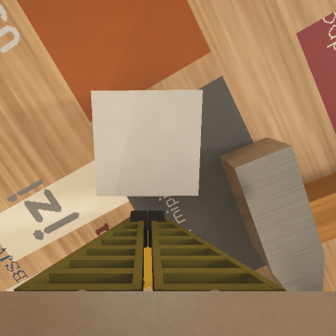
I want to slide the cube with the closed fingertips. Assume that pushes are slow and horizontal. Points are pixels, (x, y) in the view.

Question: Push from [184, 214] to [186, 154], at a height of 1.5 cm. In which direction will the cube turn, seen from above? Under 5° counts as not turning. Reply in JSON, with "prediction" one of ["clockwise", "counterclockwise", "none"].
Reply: {"prediction": "counterclockwise"}
